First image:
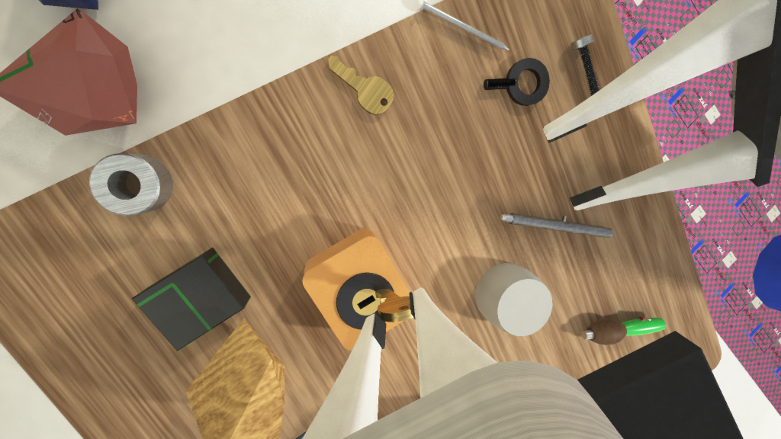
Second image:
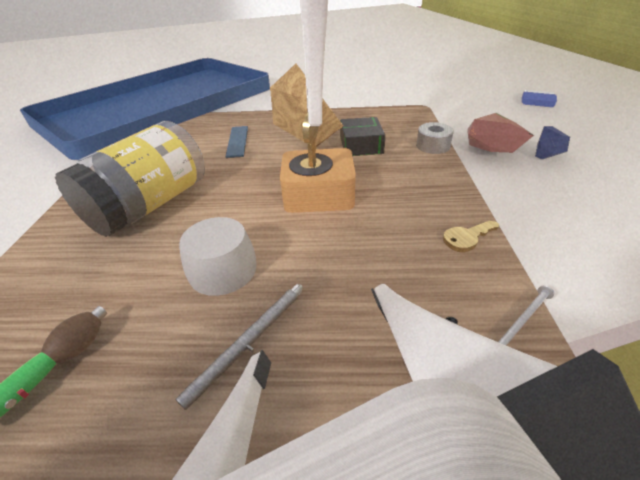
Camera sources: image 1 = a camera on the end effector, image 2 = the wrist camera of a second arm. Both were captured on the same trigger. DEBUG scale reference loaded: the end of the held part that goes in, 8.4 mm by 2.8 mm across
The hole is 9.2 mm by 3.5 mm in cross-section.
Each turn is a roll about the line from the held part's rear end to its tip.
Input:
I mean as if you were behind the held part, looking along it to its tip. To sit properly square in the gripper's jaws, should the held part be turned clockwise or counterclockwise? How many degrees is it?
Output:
counterclockwise, 22.9°
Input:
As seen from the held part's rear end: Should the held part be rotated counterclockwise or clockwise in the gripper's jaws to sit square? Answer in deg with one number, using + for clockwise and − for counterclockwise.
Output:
-22.9
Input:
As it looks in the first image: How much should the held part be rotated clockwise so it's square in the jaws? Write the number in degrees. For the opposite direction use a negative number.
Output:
-22.9
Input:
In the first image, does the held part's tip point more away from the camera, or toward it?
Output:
away
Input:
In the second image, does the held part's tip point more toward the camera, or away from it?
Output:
away
